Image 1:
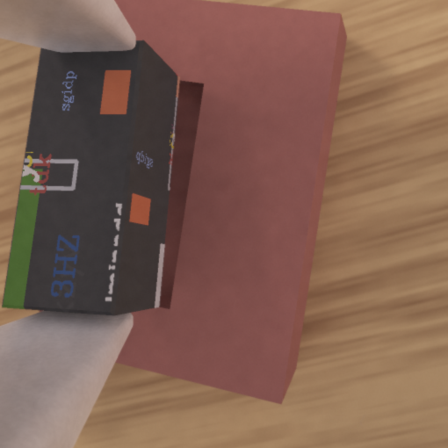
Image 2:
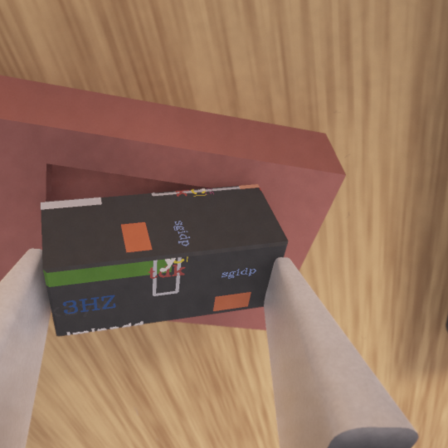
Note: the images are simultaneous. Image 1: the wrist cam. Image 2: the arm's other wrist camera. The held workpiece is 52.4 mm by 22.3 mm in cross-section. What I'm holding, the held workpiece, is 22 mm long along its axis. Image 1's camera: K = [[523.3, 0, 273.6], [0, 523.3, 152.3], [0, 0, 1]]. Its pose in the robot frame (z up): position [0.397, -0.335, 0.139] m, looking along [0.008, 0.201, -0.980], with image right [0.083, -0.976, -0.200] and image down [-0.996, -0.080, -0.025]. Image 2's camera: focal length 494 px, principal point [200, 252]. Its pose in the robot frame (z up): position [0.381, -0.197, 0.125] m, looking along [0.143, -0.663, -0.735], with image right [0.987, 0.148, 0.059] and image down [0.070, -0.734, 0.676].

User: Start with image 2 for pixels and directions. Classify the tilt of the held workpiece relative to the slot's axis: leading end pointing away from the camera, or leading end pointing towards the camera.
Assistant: towards
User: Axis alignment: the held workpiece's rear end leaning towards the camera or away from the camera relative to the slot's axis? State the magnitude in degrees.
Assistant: 2° away
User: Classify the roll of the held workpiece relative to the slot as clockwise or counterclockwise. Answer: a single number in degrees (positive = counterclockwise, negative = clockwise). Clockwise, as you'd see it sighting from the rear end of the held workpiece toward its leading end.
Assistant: 8
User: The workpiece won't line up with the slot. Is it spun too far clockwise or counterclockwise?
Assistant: It's spun 8° too far counterclockwise.
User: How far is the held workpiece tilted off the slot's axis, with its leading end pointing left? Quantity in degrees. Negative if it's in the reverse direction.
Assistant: 11
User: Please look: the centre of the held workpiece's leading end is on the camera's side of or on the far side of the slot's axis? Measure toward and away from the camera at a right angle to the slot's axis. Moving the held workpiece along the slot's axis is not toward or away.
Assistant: camera's side
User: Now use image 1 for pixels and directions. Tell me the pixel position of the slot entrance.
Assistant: [140, 188]
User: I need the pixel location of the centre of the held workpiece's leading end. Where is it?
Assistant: [124, 186]
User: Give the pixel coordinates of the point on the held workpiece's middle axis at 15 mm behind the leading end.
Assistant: [92, 175]
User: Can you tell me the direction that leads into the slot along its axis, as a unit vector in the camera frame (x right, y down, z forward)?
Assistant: [0.20, 0.02, 0.98]
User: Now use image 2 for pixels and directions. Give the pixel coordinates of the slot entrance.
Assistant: [151, 217]
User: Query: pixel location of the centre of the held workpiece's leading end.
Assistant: [153, 226]
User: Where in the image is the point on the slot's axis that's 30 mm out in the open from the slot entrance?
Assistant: [149, 302]
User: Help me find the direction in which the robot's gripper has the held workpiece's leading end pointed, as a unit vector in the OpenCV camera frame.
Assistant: [-0.24, -0.69, 0.68]
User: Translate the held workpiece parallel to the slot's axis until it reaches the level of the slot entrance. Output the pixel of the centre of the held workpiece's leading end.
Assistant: [153, 213]
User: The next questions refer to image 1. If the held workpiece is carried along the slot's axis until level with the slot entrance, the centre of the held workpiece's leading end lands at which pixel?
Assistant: [135, 185]
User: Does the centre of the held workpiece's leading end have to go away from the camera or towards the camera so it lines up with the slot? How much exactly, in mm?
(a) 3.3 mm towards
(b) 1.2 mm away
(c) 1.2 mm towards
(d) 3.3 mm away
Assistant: c
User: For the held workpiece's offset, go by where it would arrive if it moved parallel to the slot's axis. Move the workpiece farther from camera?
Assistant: No
